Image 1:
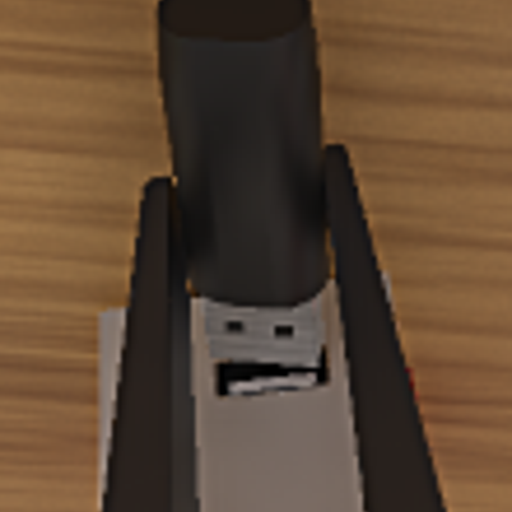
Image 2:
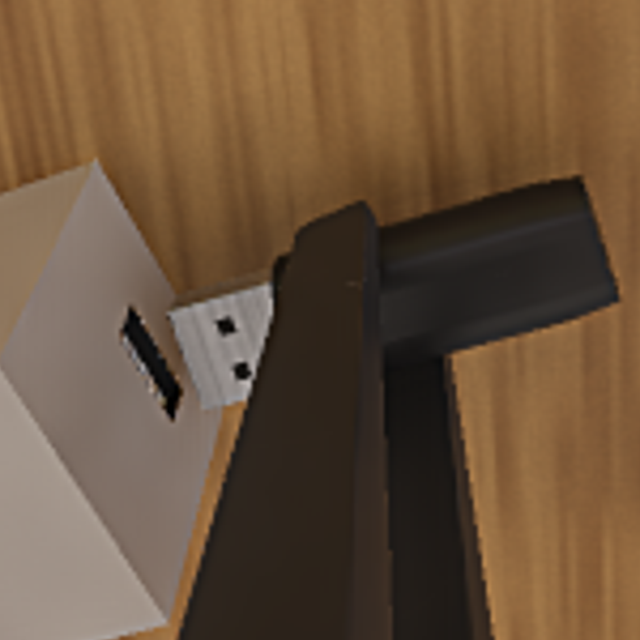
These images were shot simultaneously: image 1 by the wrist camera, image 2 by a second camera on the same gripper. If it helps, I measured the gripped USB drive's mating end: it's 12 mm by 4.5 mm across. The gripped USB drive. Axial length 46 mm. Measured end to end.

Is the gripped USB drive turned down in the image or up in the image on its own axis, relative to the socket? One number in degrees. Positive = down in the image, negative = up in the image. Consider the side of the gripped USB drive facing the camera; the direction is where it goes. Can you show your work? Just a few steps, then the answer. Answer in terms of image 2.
Across its leading end, its midline runs from (170, 302) to (207, 402)
Matched to the socket, that would run from (168, 309) to (209, 394)
So it's rolled about 13° up in the image
So: -13
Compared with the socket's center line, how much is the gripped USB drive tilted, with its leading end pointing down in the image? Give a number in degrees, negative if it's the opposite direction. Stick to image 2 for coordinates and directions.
-2
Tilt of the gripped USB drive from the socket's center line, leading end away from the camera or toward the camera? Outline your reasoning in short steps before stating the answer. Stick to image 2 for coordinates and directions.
If it were straight, the gripped USB drive would be seen about 64° from end-on
It's seen about 70° from end-on
Its rear end leans 70 - 64 = 6° away from the camera, so its leading end points toward the camera
So: toward
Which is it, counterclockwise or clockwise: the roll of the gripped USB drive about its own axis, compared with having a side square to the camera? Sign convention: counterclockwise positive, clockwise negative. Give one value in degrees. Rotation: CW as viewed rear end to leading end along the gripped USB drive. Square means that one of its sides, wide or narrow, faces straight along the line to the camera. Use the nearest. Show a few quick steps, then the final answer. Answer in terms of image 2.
Across its leading end, its midline runs from (170, 302) to (207, 402)
Square to the camera, that would run from (177, 297) to (201, 409)
So it's rolled about 22° counterclockwise
So: 22
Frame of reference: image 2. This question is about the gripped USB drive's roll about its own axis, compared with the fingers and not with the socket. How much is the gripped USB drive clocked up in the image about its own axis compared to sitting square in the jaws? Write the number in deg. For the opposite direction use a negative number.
13
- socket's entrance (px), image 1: (271, 372)
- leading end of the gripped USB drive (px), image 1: (266, 348)
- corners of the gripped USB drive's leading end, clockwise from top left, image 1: (216, 327), (323, 337), (318, 369), (208, 358)
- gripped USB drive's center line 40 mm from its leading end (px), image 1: (238, 64)
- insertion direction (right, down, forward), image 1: [0.20, 0.66, 0.72]
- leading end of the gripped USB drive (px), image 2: (189, 352)
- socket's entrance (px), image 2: (151, 363)
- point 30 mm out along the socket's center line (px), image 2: (402, 285)
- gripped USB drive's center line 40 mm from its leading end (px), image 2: (542, 254)
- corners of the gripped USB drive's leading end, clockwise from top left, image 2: (175, 293), (211, 392), (202, 412), (166, 311)
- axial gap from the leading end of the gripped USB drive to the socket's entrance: 4.6 mm
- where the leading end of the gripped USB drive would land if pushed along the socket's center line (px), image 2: (152, 364)
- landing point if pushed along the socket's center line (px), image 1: (272, 371)
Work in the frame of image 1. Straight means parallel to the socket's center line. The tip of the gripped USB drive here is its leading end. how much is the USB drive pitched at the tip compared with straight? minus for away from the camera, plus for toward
+4°
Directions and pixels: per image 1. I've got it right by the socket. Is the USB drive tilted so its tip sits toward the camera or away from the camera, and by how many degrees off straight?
Tip toward the camera, 4°
